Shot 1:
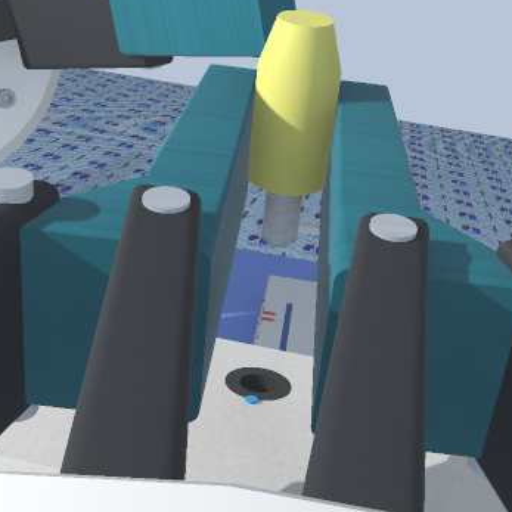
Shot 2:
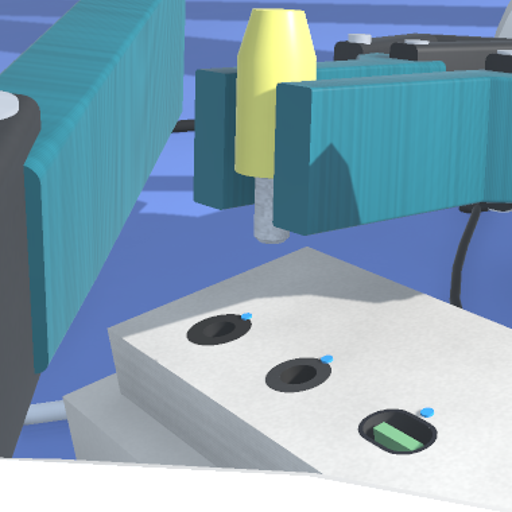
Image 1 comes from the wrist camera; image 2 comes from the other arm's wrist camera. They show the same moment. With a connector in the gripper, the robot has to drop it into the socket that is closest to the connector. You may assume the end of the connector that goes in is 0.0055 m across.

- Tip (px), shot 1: [278, 240]
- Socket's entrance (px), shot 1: [258, 383]
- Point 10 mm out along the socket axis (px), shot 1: [266, 326]
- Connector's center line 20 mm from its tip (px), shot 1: [293, 121]
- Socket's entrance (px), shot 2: [298, 374]
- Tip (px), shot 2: [271, 240]
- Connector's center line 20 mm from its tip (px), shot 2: [275, 111]
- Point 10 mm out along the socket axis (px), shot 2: [289, 318]
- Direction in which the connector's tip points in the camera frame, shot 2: [-0.05, 0.99, 0.15]
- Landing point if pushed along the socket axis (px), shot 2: [292, 378]
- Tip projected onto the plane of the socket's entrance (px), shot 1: [258, 379]

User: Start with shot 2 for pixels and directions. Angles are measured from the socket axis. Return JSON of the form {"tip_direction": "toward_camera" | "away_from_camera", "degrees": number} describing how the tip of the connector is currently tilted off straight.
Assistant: {"tip_direction": "toward_camera", "degrees": 6}

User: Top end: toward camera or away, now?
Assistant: away

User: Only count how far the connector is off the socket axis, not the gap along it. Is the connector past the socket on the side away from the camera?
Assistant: No

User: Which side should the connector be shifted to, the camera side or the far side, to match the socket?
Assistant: The far side, 0.9 mm.

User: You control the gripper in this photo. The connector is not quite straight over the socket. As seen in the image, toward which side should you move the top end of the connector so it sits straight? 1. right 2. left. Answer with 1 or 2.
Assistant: 2

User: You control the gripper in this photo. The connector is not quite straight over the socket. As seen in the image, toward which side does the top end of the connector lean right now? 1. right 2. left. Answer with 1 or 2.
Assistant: 1

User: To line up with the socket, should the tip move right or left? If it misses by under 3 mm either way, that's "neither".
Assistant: neither

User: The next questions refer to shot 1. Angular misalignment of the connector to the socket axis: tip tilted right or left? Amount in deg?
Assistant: 1° right

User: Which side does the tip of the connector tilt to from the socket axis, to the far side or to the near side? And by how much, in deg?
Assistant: 12° to the far side

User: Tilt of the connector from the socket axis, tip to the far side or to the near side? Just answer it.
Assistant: Far side
